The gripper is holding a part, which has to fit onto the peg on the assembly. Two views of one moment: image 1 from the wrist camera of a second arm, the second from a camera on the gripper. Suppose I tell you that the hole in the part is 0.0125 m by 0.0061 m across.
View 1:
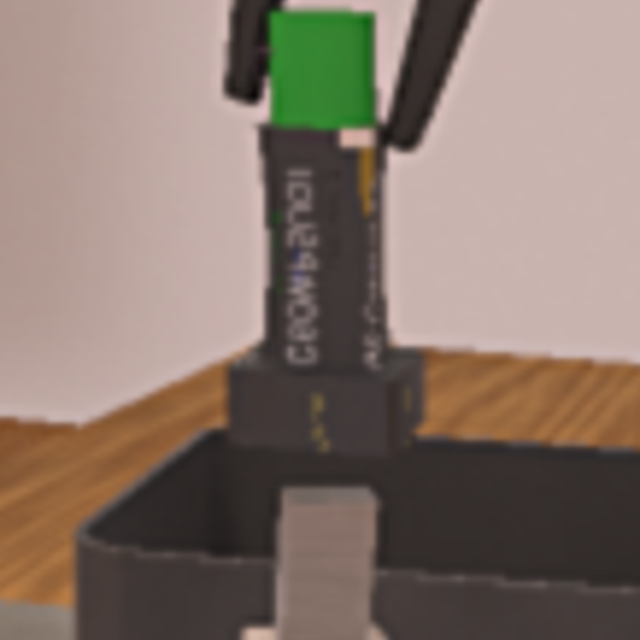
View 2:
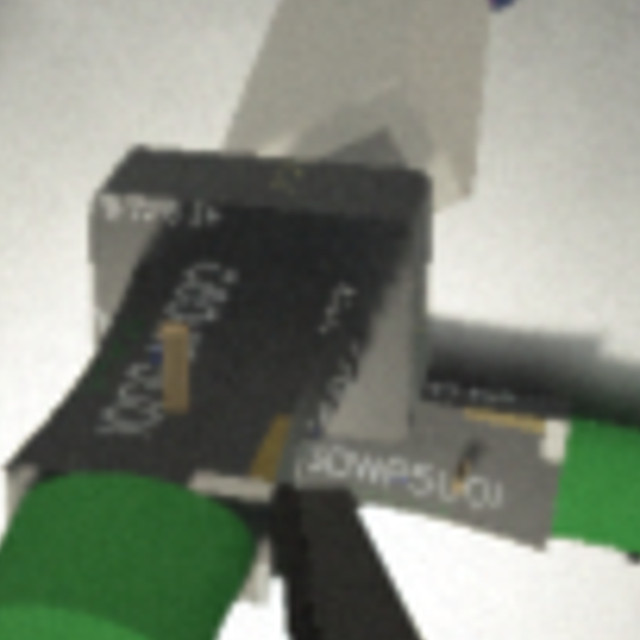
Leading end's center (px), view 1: (327, 432)
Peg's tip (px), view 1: (329, 495)
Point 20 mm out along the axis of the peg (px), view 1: (338, 356)
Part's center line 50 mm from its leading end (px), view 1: (323, 73)
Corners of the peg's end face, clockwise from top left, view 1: (282, 488), (368, 487), (377, 502), (289, 504)
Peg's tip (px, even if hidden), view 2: (315, 285)
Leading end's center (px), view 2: (275, 260)
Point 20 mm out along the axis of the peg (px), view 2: (287, 398)
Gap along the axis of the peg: 7.1 mm
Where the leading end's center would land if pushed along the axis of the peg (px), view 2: (286, 225)
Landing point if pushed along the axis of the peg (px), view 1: (324, 480)

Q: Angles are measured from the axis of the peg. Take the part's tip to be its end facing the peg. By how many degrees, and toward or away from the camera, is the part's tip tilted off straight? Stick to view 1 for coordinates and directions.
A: 2 degrees, toward the camera.

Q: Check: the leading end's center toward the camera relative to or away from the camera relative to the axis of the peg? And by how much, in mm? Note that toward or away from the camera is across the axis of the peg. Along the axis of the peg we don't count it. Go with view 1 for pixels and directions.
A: Away, 5.6 mm

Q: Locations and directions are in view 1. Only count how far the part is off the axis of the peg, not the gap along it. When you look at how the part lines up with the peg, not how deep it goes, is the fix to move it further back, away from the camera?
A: No

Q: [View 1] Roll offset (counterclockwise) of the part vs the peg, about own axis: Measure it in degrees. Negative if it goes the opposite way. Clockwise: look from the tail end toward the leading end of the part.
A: -30

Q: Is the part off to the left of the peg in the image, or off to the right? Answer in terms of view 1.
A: It's off to the left.

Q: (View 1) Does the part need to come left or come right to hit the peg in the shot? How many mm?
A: Right, 0.8 mm

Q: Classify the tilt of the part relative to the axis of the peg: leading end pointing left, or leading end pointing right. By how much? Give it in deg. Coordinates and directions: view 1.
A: Right, 4 degrees

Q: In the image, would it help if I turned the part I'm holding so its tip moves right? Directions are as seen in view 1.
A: No

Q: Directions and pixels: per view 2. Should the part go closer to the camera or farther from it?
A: Farther

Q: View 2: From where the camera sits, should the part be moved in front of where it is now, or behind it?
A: behind
